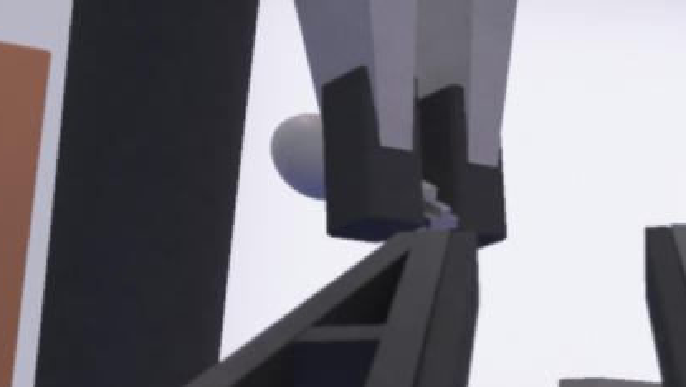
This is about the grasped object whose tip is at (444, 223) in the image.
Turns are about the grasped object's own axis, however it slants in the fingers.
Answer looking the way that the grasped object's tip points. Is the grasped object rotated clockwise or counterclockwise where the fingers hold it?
clockwise
